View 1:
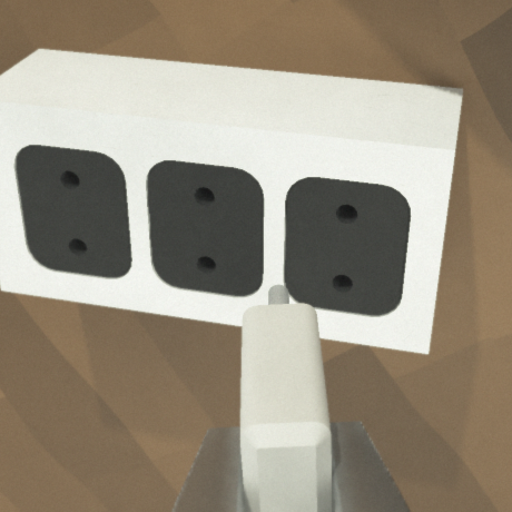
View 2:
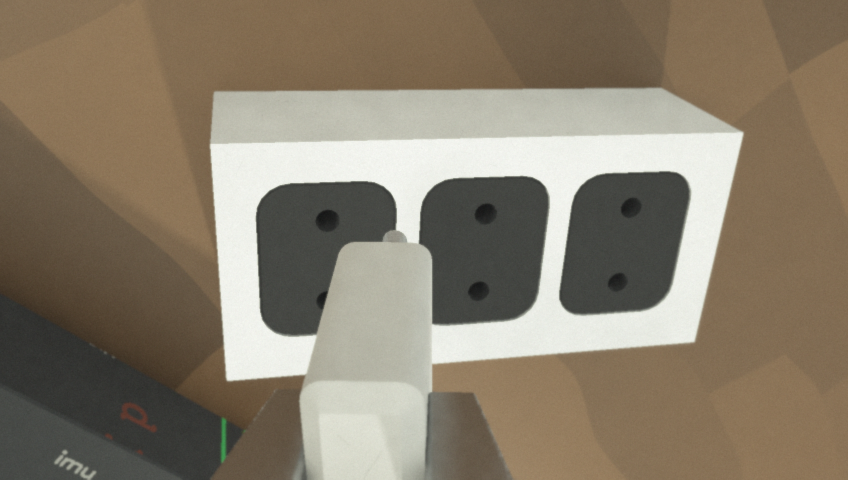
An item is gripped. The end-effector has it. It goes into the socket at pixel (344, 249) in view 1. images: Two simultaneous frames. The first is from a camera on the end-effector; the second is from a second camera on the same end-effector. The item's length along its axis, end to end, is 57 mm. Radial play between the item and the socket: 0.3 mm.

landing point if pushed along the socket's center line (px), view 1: [302, 269]
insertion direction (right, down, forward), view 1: [0.22, -0.50, 0.84]
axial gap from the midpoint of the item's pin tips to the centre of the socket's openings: 24.9 mm
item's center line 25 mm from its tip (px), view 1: [283, 402]
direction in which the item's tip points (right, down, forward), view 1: [-0.03, -0.49, 0.87]
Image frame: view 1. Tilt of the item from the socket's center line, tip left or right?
left
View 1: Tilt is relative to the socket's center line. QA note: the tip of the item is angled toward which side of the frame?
Left
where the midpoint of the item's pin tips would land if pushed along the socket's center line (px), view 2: [374, 229]
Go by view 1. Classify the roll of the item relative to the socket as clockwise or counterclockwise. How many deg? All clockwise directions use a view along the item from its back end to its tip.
3° counterclockwise
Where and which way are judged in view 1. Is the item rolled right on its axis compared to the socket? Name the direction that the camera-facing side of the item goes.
no
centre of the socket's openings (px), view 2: [327, 261]
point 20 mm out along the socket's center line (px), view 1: [329, 296]
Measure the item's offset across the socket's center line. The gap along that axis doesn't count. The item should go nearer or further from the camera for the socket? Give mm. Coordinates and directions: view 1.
Nearer, 9.2 mm.
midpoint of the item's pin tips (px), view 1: [279, 329]
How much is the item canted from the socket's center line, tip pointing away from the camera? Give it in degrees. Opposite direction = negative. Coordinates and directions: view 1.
5
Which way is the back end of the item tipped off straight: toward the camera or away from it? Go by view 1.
The back end is tipped toward the camera.
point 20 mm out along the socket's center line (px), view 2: [339, 309]
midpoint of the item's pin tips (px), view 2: [396, 286]
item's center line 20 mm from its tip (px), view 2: [388, 349]
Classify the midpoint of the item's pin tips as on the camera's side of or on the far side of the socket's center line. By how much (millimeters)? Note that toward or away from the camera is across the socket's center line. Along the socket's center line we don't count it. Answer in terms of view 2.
4.1 mm to the camera's side
